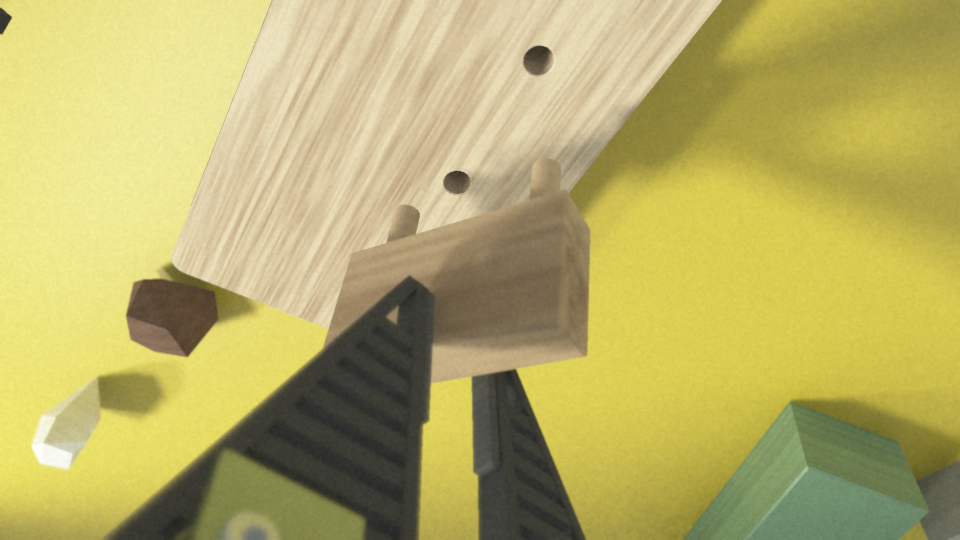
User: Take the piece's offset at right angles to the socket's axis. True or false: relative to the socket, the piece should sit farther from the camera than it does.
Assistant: False
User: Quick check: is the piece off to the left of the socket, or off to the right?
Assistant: It's off to the left.
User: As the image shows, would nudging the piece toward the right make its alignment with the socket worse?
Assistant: No
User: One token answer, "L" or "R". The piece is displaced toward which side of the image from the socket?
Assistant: L
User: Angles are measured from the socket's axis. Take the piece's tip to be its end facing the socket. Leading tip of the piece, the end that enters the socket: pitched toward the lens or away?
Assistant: Toward the lens
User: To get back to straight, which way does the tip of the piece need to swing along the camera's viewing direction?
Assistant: Away from the camera
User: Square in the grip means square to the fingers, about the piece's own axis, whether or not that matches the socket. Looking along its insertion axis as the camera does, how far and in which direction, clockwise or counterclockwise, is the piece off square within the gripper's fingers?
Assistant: It's 14.7° clockwise off square in the fingers.
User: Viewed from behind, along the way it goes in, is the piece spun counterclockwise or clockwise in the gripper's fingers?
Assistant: clockwise
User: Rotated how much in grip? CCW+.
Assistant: -14.7°
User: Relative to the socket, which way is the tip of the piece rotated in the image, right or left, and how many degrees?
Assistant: Right, 8.9 degrees
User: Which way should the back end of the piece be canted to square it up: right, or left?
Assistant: It should be canted right.
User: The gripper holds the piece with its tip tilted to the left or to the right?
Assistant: The tip is tilted to the right.
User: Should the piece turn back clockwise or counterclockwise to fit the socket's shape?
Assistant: counterclockwise
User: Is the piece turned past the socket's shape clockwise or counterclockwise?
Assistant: clockwise
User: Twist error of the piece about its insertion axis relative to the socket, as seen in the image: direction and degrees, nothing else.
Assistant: clockwise 29.9°
